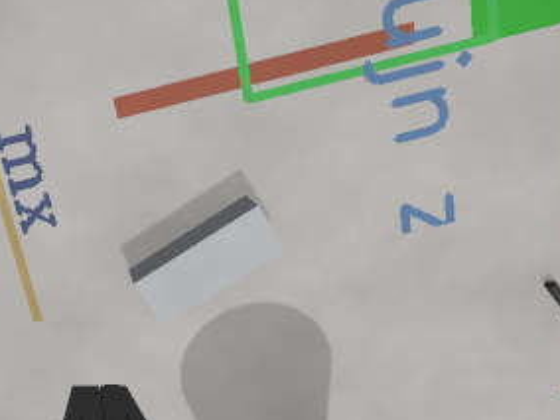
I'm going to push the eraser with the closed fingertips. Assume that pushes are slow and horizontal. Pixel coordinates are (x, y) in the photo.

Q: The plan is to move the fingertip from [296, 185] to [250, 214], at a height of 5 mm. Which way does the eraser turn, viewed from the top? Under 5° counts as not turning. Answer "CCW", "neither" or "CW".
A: neither
